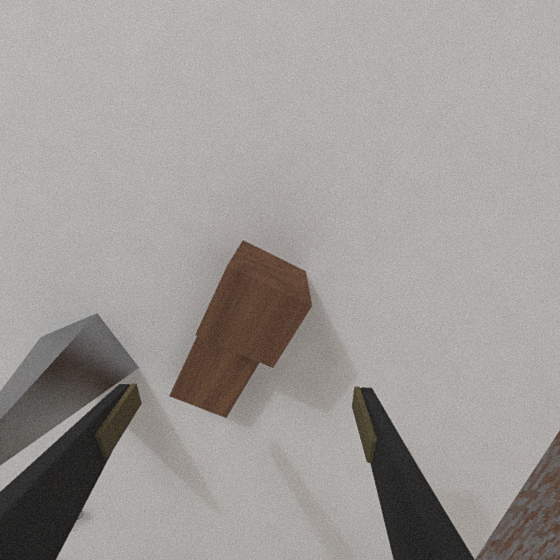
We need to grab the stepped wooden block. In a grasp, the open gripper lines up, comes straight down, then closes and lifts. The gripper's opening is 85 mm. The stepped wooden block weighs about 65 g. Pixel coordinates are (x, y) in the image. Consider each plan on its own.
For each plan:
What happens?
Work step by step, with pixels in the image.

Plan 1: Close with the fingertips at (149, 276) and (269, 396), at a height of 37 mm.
Way in: clear.
The fingers overlap it by 6 mm from their tips.
They only catch its edge, so the first finger pushes it aside.
Answer: A finger catches its edge, and pushes it aside.

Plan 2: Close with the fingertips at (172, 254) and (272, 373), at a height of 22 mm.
Way in: clear.
The fingers overlap it by 21 mm from their tips.
They meet a corner or a slope.
That's too steep for friction to hold.
Answer: It slips out as the fingers close.

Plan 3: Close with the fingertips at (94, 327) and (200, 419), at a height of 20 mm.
Way in: clear.
Between the pads: nothing. They close 4 mm short of it.
Answer: The fingers miss it, and close on air.

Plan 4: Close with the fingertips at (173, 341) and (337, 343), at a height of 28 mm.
Way in: clear.
The fingers overlap it by 14 mm from their tips.
They meet a corner or a slope.
That's too steep for friction to hold.
Answer: It slips out as the fingers close.

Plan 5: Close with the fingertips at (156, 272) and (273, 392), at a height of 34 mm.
Way in: clear.
The fingers overlap it by 8 mm from their tips.
They meet a corner or a slope.
That's too steep for friction to hold.
Answer: It slips out as the fingers close.
